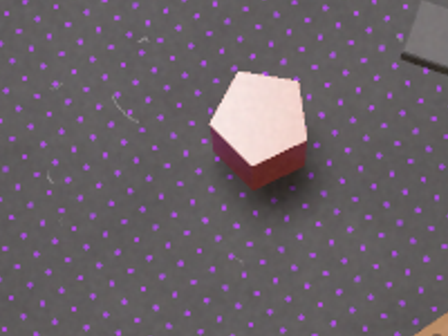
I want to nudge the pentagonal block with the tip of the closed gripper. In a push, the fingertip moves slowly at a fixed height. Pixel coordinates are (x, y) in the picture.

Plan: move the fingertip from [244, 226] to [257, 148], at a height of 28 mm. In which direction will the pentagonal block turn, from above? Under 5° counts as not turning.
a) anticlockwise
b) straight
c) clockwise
b
